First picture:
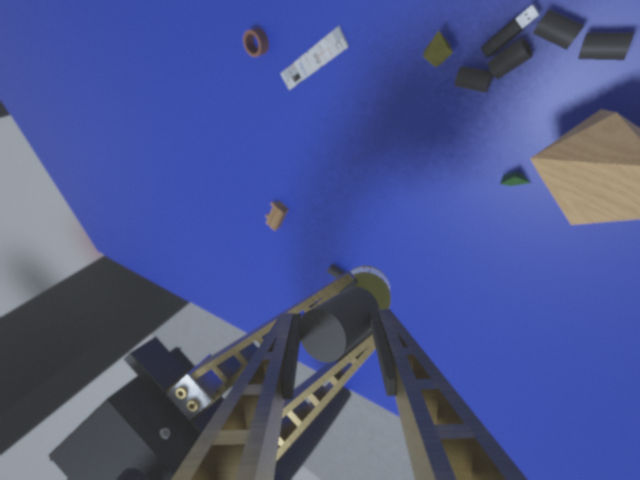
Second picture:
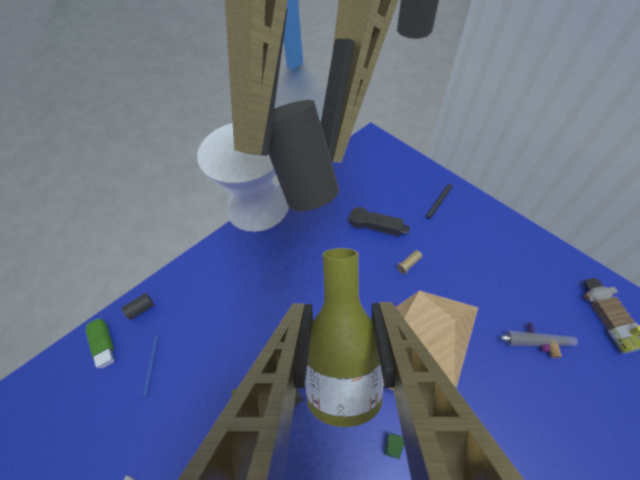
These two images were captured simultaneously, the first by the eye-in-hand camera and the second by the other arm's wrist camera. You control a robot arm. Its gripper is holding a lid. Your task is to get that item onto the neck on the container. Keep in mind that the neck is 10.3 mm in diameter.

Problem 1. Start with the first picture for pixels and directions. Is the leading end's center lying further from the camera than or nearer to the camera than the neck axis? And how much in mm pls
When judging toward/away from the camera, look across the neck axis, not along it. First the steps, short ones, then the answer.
The first picture: leading end at (358, 308), neck at (361, 320)
The second picture: leading end at (313, 197), neck at (340, 253)
Let g be the gap along the axis, d the offset away from the first picture's camera, and s the offset to the right in the first picture
s ≈ -1.7 mm
In the first picture it looks -3.8 mm out along the axis: 0.34 g + 0.94 d + 0.02 s = -3.8
In the second picture it looks 16.5 mm out along the axis: 0.95 g - 0.25 d + 0.2 s = 16.5
Solving: g = 15.2 mm, d = -9.5 mm
Answer: 9.5 mm nearer
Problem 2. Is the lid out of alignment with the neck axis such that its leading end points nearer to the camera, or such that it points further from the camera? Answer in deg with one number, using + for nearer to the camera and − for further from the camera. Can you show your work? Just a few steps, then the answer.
Leading end at (358, 308)
20 mm back along its center line: (330, 329)
If it were straight, that would be at (354, 330)
The difference has a component of 5.5 px further from the camera
At about 3.27 px/mm, that's 5.5 / 3.27 = 1.7 mm
Its rear end leans asin(1.7 / 20) = 5° that way, so its leading end points nearer to the camera
Answer: 5
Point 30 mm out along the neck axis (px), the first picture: (356, 354)
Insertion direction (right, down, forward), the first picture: [0.16, -0.12, 0.98]
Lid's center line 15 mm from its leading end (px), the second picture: (297, 148)
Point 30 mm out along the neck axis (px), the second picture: (337, 144)
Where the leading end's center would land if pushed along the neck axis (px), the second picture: (315, 247)
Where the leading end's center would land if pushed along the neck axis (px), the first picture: (360, 296)
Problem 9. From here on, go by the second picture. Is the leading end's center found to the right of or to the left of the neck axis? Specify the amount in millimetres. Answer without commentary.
7.1 mm left
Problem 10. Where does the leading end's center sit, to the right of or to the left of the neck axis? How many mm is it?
7.1 mm left
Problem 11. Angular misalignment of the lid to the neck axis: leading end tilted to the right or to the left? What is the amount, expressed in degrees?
14° right
